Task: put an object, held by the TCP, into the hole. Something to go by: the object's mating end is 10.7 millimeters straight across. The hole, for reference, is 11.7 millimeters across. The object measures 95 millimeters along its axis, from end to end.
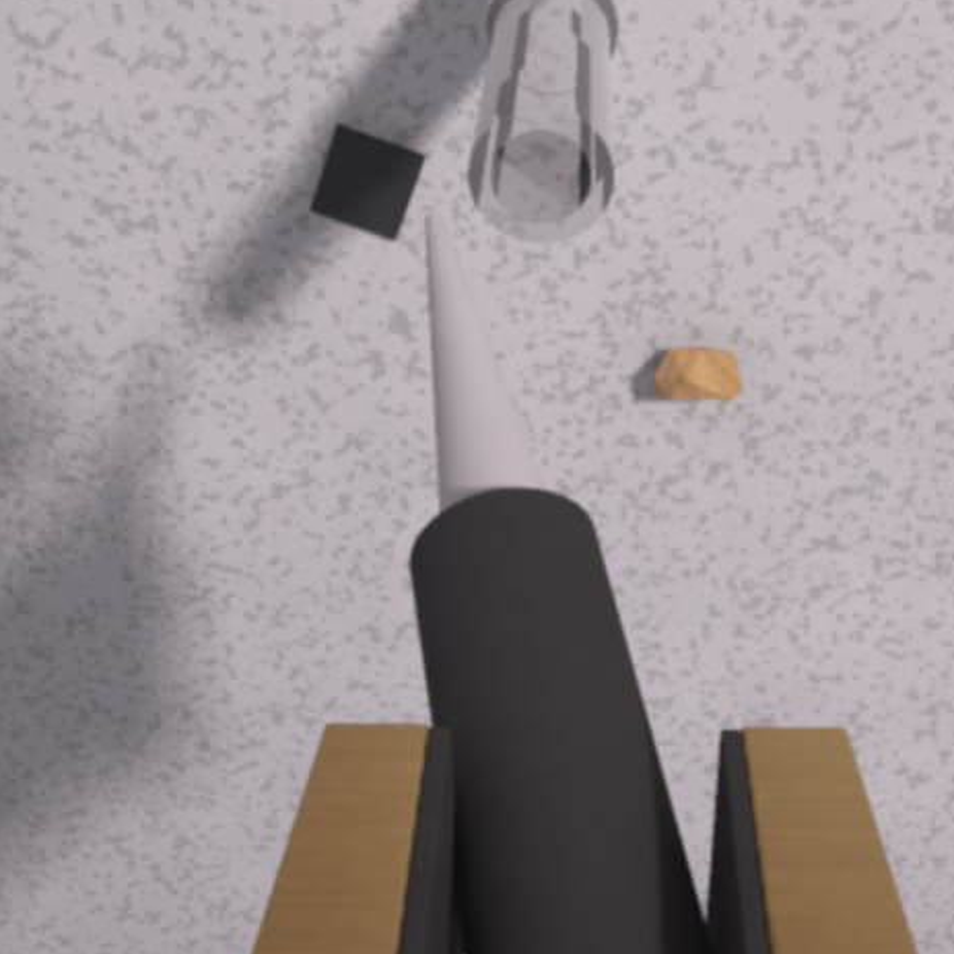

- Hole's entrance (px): (541,177)
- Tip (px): (434,220)
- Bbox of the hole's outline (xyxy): [490, 129, 591, 223]
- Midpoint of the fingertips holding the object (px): (584,841)
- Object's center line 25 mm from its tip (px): (464,365)
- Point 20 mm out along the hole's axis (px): (535,256)
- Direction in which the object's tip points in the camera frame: [-0.19, -0.66, 0.73]
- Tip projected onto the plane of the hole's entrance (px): (438,201)
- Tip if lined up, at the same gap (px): (539,195)

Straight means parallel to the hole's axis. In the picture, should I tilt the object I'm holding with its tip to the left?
No

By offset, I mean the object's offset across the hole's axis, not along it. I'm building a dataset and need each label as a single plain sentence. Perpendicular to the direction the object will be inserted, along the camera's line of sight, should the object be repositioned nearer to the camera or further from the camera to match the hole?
It should be repositioned nearer to the camera.

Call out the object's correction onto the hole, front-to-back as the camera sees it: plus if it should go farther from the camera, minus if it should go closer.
-5 mm

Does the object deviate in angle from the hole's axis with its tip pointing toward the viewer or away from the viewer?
Toward

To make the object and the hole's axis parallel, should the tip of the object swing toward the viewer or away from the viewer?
Away
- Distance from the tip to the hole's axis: 12 mm
